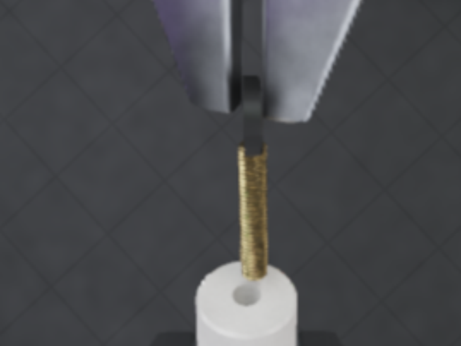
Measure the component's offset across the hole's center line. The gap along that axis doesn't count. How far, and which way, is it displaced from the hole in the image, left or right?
1 mm right

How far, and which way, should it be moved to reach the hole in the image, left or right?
1 mm left

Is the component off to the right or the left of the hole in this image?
The right

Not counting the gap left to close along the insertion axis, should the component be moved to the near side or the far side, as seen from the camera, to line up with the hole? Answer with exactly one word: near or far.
near

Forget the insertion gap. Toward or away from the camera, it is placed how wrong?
Too far away from the camera

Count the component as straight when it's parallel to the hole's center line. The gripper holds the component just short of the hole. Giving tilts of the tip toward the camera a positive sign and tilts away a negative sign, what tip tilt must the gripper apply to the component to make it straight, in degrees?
-4°

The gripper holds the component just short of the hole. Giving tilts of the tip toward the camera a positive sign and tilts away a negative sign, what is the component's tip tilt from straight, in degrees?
+4°
